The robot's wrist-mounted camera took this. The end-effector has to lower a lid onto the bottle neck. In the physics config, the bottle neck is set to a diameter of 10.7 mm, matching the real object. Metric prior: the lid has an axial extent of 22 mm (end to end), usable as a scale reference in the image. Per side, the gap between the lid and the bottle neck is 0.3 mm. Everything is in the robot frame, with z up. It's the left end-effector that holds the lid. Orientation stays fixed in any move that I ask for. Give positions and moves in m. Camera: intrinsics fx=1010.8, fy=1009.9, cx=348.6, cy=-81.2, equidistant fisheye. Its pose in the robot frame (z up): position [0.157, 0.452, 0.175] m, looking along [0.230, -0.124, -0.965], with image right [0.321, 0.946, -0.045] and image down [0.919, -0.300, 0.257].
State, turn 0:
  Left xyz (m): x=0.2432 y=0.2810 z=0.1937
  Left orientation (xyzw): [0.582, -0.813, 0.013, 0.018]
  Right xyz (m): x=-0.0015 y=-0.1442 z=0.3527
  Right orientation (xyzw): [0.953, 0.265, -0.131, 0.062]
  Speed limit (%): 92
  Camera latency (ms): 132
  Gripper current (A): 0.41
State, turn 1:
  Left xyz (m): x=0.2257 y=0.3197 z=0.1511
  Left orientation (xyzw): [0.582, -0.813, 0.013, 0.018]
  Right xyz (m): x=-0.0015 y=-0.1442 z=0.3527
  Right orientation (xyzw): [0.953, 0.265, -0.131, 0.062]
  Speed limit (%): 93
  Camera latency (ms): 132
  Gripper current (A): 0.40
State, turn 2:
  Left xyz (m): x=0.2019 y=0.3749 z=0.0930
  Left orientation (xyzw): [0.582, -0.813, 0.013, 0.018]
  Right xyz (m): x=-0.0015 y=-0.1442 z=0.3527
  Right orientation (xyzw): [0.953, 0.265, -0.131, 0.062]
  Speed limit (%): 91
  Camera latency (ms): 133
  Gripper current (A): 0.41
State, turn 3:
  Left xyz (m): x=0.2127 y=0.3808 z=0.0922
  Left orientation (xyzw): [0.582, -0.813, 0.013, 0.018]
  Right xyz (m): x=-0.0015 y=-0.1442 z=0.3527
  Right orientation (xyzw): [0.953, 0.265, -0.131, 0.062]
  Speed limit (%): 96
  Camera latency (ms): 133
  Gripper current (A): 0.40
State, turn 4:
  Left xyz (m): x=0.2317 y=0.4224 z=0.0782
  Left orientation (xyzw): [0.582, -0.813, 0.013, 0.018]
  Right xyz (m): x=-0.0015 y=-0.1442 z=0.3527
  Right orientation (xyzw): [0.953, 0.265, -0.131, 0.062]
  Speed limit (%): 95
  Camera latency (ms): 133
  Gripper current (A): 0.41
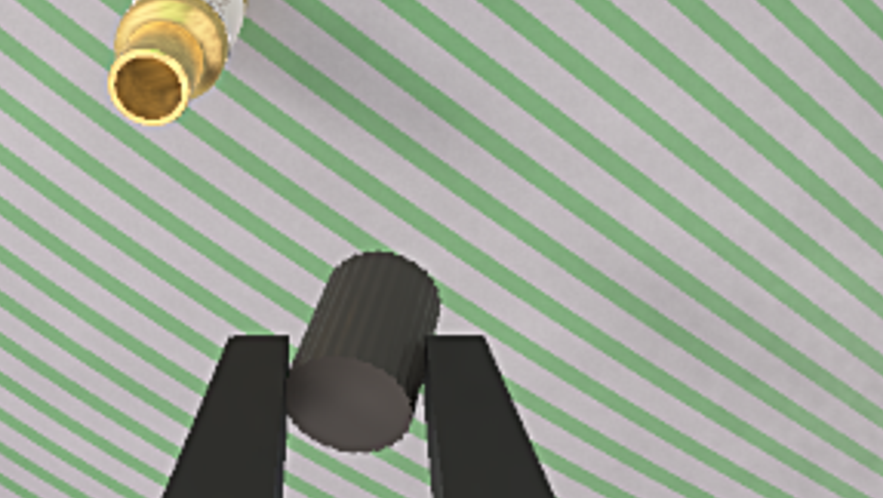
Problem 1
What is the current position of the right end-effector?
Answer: x=-0.0015 y=-0.1442 z=0.3527
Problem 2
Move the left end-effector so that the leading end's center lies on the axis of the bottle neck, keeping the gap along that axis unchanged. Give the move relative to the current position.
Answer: x=-0.0366 y=-0.0190 z=0.0000
